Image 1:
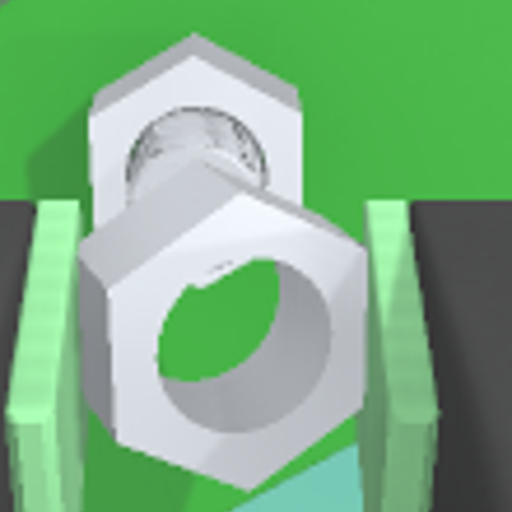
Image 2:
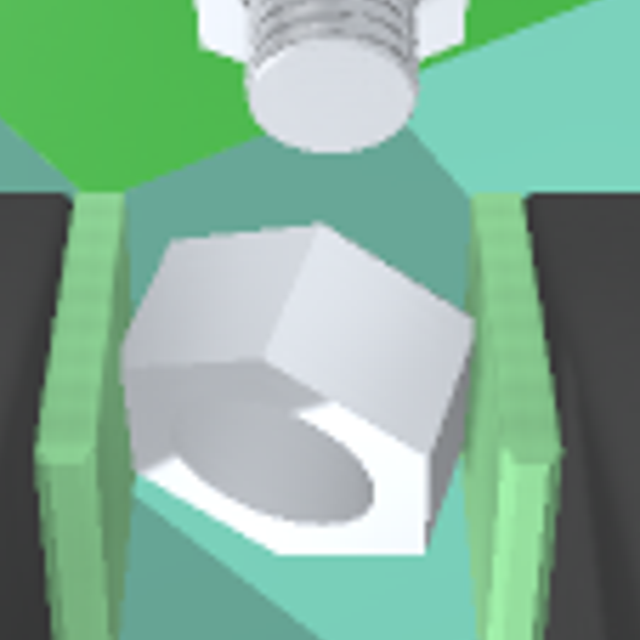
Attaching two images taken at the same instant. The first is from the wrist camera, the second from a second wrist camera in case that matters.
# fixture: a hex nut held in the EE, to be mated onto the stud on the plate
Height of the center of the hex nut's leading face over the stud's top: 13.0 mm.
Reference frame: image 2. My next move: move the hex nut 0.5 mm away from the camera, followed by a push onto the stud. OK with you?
Not yet. Swing the hex nut's tail end 19° right, pivoting on its leading end. Then make that move, and slide it straight on.
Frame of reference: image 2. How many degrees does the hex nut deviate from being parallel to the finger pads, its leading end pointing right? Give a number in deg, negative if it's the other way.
+19
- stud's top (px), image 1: (195, 210)
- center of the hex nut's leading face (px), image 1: (198, 300)
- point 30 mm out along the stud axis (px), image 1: (183, 440)
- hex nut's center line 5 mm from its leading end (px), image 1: (232, 333)
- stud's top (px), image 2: (332, 101)
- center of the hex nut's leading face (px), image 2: (326, 328)
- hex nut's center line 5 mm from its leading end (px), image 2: (285, 426)
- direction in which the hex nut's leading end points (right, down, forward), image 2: [0.33, -0.77, 0.55]
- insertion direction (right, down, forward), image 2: [0.00, -0.80, 0.60]
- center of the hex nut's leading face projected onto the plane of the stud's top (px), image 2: (324, 93)
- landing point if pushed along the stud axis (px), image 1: (201, 219)
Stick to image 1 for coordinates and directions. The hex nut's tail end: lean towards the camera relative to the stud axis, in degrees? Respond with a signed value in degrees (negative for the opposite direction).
+2
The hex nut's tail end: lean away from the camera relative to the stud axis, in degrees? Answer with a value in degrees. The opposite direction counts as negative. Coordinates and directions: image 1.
-2
